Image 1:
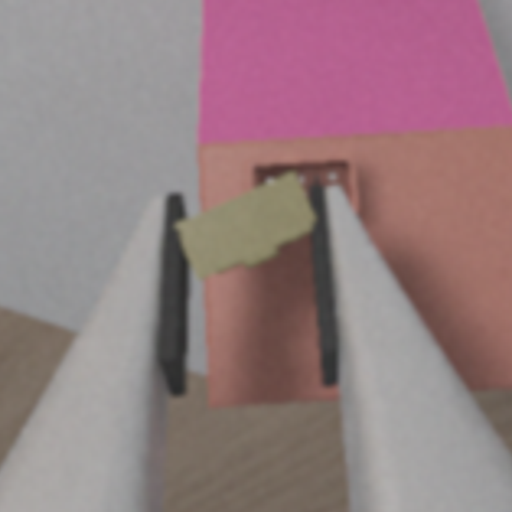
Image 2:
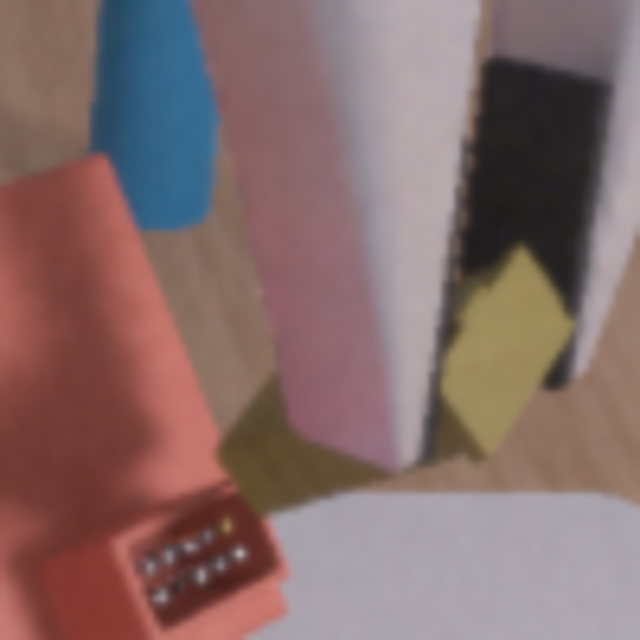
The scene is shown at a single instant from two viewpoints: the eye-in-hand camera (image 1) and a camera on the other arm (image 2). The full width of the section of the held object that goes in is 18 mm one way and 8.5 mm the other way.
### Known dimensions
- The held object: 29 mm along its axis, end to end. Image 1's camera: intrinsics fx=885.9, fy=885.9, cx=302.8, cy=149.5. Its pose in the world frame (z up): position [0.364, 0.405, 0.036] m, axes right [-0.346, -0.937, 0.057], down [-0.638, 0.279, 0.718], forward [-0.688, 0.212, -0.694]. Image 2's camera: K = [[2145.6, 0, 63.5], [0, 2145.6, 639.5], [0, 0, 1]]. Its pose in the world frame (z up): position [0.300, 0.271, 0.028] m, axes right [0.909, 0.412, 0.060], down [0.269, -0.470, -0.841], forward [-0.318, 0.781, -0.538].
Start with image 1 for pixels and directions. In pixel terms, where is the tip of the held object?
[253, 233]
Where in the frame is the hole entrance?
[302, 185]
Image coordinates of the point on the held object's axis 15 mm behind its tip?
[250, 229]
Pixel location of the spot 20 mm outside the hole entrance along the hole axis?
[303, 174]
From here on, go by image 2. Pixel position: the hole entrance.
[206, 557]
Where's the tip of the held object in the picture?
[277, 431]
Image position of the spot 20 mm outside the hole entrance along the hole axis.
[357, 513]
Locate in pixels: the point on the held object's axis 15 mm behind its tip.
[391, 390]
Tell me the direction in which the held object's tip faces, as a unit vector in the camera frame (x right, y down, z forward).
[-0.62, 0.17, 0.77]
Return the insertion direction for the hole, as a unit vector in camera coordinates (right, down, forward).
[-0.62, 0.17, 0.76]
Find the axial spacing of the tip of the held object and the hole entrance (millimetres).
6
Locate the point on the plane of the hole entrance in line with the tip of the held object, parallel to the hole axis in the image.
[234, 446]
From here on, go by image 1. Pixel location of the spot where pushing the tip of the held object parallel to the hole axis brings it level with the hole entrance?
[255, 234]
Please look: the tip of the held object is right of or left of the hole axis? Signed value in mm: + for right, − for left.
-9
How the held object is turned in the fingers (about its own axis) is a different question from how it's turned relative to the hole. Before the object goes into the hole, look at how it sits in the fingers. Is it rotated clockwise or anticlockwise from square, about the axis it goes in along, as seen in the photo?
It's rotated anticlockwise from square.
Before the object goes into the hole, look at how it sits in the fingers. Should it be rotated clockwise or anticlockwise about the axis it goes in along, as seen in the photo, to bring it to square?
It should be rotated clockwise.
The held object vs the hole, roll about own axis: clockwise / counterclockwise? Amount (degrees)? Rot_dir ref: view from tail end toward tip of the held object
21° counterclockwise
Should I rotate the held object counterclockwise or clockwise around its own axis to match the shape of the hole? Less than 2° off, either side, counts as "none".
Clockwise
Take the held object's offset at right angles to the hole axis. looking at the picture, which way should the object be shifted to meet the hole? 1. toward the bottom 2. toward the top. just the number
2
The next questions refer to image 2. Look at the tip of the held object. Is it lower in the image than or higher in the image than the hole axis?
Higher
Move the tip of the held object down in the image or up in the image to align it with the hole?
Down
